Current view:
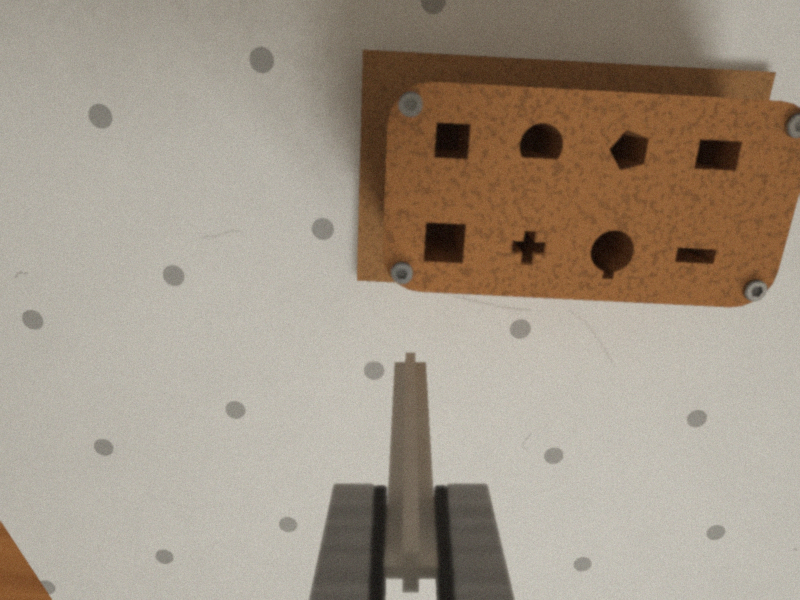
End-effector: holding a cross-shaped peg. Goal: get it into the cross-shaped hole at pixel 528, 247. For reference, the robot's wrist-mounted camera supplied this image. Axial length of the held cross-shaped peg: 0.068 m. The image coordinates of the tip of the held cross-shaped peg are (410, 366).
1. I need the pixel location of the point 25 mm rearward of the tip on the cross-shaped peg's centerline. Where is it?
(410, 418)
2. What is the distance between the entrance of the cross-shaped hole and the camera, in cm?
16.0 cm
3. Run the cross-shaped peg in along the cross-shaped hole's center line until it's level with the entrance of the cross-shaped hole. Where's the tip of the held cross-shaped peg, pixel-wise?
(409, 349)
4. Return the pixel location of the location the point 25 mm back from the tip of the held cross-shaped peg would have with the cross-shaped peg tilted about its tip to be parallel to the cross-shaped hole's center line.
(411, 413)
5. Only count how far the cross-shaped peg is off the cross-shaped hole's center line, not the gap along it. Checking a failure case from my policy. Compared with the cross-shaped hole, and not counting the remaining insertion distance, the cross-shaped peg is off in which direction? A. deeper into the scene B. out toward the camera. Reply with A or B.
A
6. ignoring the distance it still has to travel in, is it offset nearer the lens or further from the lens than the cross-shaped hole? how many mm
further from the lens, 18.0 mm
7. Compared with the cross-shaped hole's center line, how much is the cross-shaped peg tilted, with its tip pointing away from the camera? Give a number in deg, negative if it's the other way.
-3.0
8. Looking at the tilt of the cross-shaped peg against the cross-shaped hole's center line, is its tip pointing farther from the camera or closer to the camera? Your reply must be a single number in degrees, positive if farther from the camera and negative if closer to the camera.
-3.0
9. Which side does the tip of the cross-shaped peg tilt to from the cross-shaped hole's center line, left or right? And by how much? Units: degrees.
1.3° right
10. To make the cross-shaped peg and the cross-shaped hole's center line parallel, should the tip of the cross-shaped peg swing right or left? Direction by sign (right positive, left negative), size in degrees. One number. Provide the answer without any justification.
-1.3
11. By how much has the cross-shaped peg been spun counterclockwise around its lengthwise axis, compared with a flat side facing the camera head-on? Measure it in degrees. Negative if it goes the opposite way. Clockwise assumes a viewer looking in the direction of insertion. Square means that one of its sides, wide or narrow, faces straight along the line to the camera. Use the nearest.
-0.4
